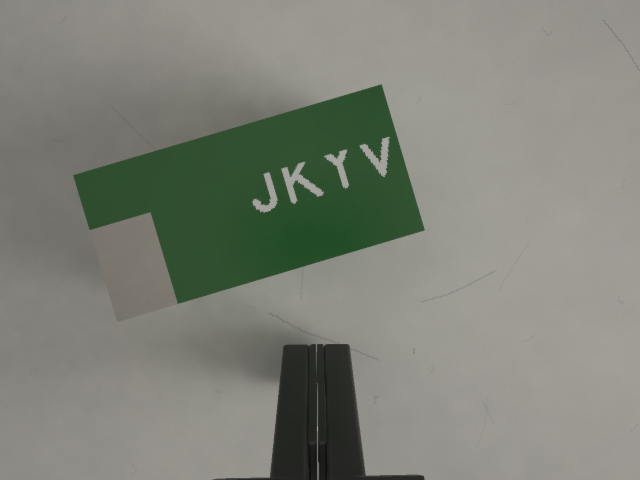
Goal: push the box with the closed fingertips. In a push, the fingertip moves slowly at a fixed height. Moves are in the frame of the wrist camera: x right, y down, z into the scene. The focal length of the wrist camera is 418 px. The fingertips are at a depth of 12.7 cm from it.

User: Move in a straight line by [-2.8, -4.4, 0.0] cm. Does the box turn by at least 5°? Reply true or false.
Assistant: true

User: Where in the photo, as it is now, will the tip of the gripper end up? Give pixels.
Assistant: [223, 219]

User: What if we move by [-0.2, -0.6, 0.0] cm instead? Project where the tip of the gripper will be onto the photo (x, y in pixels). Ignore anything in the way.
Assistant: [311, 346]
